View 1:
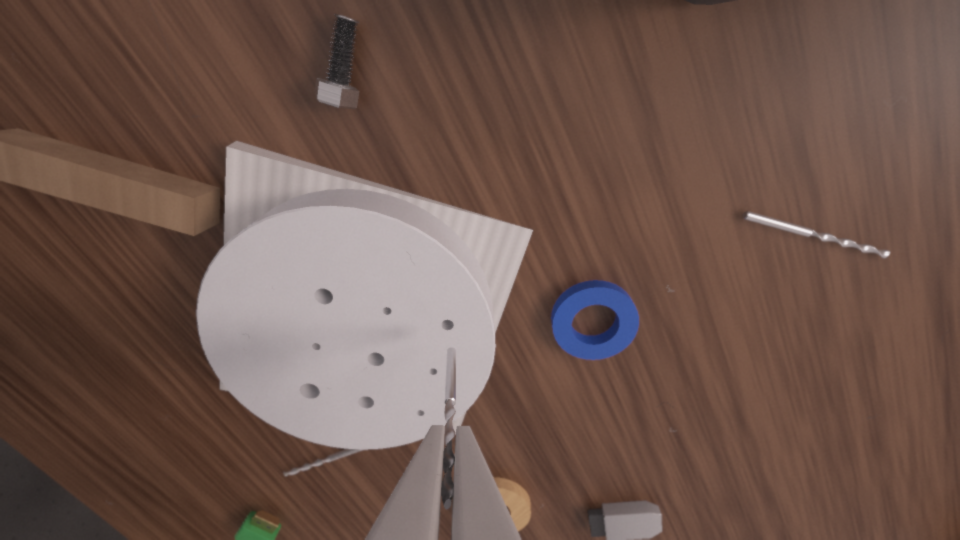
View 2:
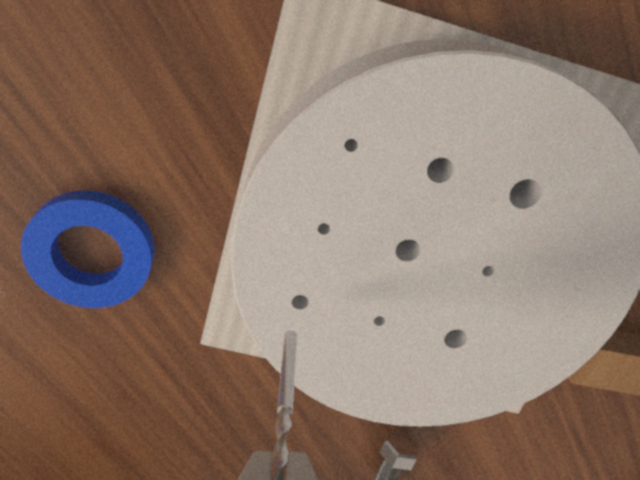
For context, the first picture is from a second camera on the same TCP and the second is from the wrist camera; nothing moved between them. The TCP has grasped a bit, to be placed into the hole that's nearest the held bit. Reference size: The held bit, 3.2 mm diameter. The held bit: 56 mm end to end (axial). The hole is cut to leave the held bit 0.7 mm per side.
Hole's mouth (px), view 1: [447, 325]
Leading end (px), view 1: [451, 350]
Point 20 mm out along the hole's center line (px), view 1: [444, 359]
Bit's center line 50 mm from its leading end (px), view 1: [448, 480]
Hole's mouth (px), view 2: [300, 302]
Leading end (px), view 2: [290, 334]
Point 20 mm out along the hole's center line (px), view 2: [299, 348]
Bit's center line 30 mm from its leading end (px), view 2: [283, 430]
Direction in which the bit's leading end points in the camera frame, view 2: [0.00, -0.48, 0.88]
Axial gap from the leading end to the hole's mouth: 15.0 mm
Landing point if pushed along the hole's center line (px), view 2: [292, 301]
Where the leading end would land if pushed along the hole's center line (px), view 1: [453, 325]
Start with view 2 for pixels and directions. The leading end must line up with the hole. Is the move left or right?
Right
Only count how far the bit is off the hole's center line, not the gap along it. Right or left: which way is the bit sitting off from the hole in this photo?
left
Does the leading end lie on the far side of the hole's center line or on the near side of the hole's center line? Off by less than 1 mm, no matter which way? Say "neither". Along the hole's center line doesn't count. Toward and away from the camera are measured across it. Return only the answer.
neither
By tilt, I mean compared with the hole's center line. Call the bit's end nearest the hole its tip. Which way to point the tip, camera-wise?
Away from the camera.
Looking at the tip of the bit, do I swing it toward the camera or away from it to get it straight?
Away
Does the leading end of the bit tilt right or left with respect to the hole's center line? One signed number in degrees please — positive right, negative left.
1.4
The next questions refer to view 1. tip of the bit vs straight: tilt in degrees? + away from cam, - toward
+2.5°
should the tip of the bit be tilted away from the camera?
no
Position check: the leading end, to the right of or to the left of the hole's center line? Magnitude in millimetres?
Right, 2.1 mm
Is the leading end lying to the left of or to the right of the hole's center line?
Right
